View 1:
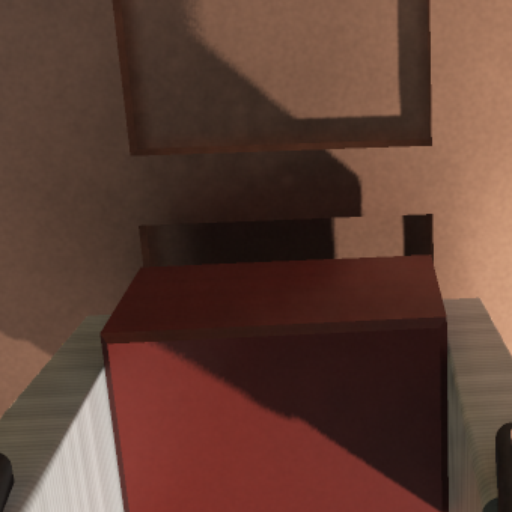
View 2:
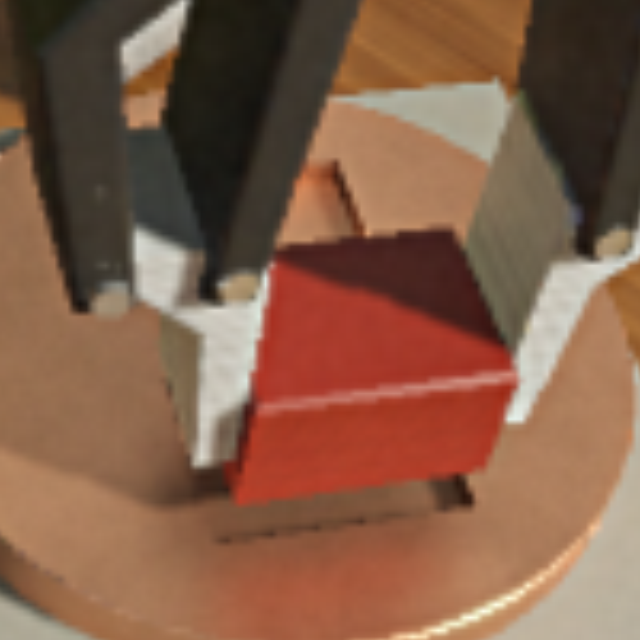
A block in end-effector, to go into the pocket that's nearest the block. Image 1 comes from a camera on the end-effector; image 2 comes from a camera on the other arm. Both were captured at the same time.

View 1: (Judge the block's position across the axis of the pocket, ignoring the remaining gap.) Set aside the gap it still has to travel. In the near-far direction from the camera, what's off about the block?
It's too far from the camera.
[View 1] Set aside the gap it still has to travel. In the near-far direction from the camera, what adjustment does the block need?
Move it nearer the camera.
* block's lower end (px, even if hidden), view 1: (294, 359)
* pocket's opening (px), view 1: (294, 325)
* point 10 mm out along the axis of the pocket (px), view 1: (289, 358)
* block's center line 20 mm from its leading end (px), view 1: (283, 442)
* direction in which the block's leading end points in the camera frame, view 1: [-0.08, -0.30, 0.95]
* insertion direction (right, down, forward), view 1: [-0.08, -0.30, 0.95]
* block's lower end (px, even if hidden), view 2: (332, 413)
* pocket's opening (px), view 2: (317, 440)
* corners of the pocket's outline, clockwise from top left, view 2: (163, 376), (412, 345), (477, 506), (215, 544)
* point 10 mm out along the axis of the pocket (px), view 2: (329, 395)
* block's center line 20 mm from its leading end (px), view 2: (358, 315)
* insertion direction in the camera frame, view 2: [-0.08, 0.53, 0.84]
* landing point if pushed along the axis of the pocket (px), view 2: (323, 447)
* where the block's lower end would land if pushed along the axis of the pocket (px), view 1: (297, 334)
